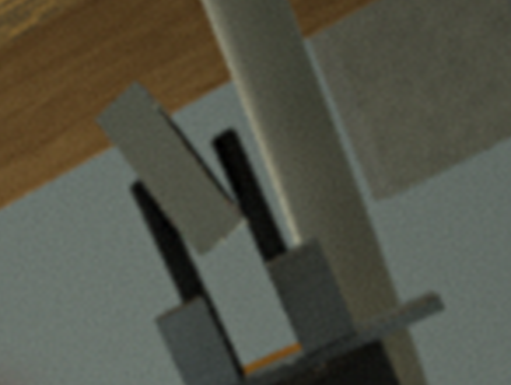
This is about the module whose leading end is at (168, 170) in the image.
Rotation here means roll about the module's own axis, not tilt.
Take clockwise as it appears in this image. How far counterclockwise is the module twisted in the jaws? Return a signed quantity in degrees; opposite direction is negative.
12

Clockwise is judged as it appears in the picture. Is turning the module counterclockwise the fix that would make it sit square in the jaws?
no

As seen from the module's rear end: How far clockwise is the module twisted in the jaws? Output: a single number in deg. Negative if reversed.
12

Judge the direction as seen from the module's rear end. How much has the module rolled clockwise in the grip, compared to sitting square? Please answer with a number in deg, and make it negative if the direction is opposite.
12
